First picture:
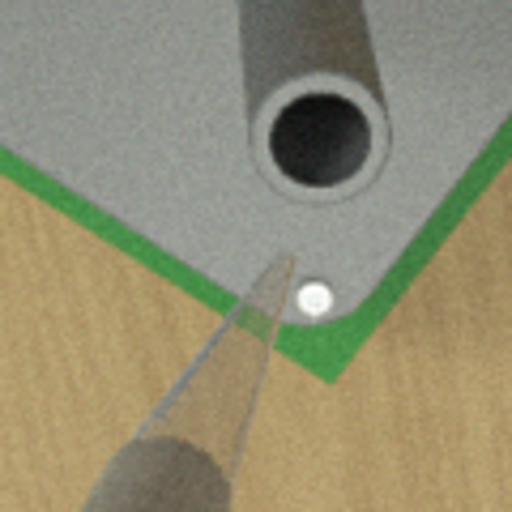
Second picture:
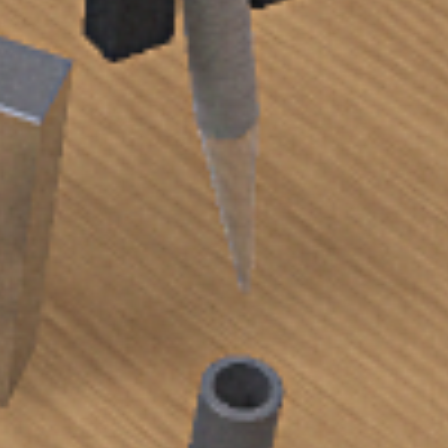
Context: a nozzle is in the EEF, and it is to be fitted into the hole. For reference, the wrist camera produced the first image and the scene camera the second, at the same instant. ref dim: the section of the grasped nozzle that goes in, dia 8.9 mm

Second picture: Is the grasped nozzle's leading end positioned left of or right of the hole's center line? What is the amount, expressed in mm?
Left, 2.4 mm

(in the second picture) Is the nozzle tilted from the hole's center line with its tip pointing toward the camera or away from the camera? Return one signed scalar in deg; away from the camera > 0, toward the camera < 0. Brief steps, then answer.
If it were straight, the nozzle would be seen about 41° from end-on
It's seen about 33° from end-on
Its rear end leans 41 - 33 = 8° toward the camera, so its tip points away from the camera
=> 8

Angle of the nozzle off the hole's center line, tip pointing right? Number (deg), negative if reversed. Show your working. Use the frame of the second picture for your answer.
Tip at [245, 287]
50 mm back along its center line: [225, 97]
If it were straight, that would be at [287, 66]
The difference has a component of 55.2 px left
At about 6.96 px/mm, that's 55.2 / 6.96 = 7.9 mm
Its rear end leans asin(7.9 / 50) = 9° that way, so its tip points right
=> 9

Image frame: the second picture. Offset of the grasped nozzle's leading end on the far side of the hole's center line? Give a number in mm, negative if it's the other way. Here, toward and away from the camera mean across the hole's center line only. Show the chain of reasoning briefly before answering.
The second picture: tip at [245, 287], hole at [242, 386]
The first picture: tip at [285, 260], hole at [320, 140]
Let g be the gap along the axis, d the offset away from the second picture's camera, and s the offset to the right in the second picture
s ≈ -2.4 mm
In the second picture it looks 14.9 mm out along the axis: 0.63 g + 0.77 d = 14.9
In the first picture it looks 9.4 mm out along the axis: 0.33 g - 0.57 d + 0.75 s = 9.4
Solving: g = 27.9 mm, d = -3.5 mm
=> -3.5

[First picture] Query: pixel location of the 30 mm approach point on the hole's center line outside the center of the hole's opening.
[338, 257]

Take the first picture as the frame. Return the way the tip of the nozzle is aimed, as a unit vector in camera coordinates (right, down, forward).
[0.25, -0.41, 0.88]

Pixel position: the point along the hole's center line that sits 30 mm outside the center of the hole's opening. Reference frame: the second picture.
[266, 265]

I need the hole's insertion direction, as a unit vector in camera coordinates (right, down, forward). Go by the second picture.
[-0.05, 0.62, 0.78]

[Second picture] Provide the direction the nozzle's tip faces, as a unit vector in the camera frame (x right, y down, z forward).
[0.14, 0.52, 0.84]

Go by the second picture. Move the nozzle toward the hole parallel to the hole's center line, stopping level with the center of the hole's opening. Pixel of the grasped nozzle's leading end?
[223, 400]

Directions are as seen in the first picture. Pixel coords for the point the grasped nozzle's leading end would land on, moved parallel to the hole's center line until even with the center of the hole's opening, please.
[273, 150]

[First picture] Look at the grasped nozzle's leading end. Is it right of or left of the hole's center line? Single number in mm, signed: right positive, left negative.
-4.4
